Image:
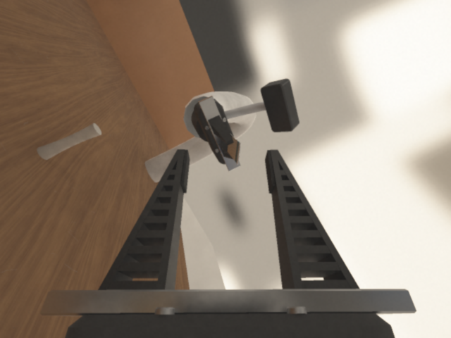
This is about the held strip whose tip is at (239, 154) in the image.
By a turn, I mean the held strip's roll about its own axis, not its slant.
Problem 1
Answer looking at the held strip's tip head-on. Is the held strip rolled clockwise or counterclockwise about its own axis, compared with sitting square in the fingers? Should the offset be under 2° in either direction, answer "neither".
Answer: Clockwise
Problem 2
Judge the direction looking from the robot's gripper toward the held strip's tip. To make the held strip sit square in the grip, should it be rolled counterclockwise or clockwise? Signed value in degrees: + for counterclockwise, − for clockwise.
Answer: -28
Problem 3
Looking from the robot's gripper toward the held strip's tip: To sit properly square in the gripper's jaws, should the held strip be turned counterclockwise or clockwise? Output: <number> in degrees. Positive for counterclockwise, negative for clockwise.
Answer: -28
